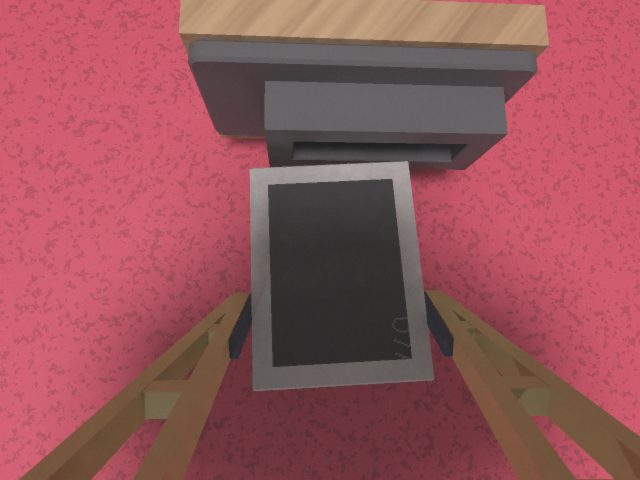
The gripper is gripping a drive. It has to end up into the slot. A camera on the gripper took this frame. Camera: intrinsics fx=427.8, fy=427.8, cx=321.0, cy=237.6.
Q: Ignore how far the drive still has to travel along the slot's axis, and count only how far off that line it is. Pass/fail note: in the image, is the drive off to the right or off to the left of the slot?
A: Off to the left
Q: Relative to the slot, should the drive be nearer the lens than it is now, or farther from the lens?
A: Nearer
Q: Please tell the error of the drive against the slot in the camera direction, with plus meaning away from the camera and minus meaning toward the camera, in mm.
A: +3 mm
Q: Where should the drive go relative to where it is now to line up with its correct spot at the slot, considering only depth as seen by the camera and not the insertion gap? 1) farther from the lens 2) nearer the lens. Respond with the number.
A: 2
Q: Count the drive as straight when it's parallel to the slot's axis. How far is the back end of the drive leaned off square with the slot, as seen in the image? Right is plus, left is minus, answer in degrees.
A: 3°
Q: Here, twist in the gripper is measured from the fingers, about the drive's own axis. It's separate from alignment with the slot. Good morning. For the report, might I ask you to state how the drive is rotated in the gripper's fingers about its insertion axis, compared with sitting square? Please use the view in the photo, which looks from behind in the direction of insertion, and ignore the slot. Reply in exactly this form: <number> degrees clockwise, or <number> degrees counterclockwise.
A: 2 degrees clockwise
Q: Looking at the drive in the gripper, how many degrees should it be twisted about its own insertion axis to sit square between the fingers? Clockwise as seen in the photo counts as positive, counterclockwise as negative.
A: -2°
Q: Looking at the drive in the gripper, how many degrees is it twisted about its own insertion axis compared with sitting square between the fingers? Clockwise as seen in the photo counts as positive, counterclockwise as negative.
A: 2°
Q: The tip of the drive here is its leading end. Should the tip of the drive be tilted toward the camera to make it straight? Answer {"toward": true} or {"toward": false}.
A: {"toward": true}
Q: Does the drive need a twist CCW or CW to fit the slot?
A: It needs a 3° twist CW.
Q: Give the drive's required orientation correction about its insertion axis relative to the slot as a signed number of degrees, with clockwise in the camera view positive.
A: 3°
